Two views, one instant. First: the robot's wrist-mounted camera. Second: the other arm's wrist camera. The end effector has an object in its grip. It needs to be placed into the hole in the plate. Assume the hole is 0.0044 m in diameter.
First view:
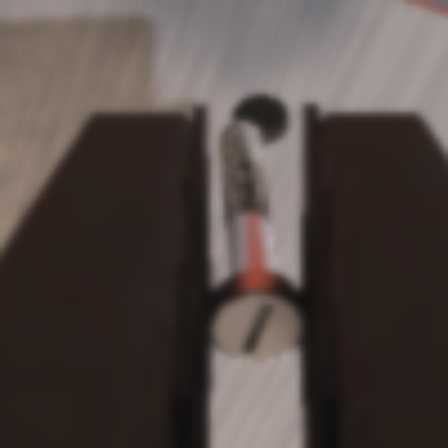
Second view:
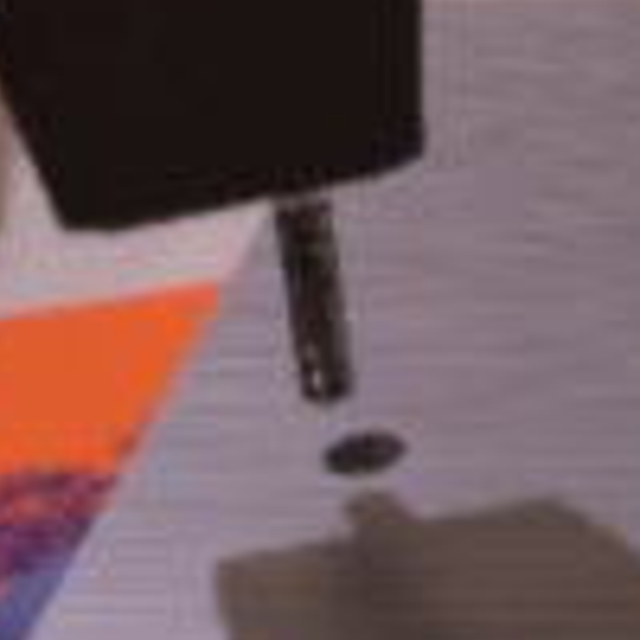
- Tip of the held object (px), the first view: [239, 138]
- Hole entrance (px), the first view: [260, 120]
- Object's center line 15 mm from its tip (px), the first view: [251, 270]
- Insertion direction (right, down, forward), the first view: [-0.03, -0.59, 0.81]
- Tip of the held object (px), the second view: [328, 393]
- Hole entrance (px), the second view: [364, 454]
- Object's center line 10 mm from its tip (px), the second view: [302, 212]
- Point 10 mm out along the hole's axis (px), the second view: [333, 282]
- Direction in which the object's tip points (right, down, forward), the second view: [0.10, 0.90, 0.43]
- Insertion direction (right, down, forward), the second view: [0.13, 0.88, 0.46]
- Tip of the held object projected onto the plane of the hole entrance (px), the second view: [342, 474]
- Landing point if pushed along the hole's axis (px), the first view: [238, 105]

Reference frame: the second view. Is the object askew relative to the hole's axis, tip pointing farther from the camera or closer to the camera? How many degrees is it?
2 degrees closer

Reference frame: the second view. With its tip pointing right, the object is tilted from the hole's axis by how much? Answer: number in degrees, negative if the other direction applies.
-2

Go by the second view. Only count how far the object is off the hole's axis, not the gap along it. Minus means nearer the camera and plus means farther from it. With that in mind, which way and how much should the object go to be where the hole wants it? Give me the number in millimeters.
+1.6 mm

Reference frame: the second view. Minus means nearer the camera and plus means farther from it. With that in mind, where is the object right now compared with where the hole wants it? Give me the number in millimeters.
-1.6 mm

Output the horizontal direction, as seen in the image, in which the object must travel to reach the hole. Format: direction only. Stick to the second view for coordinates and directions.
right

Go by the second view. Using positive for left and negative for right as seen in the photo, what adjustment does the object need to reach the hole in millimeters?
-1.2 mm

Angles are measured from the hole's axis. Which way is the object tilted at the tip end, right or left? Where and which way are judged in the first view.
Left

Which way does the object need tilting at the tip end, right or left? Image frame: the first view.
Right
